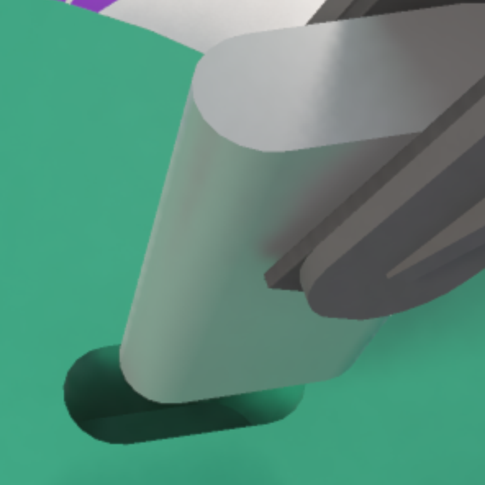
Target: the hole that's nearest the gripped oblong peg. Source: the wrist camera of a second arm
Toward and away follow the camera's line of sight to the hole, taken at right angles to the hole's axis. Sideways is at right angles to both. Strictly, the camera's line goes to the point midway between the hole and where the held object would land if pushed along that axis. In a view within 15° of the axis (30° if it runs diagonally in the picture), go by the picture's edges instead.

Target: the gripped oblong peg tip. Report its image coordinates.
[239, 348]
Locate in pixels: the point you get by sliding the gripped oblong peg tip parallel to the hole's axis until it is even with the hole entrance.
[219, 388]
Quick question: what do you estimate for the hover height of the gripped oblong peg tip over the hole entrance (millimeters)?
12.3 mm
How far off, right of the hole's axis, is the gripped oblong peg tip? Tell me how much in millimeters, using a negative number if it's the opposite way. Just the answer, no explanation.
4.7
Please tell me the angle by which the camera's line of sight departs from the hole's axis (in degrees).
28 degrees
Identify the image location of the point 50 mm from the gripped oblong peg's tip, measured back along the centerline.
[357, 114]
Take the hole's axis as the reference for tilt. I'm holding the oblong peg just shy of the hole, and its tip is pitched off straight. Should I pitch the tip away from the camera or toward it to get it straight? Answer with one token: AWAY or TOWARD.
TOWARD
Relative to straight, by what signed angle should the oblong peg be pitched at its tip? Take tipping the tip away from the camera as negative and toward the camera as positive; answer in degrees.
+3°
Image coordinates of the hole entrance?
[184, 384]
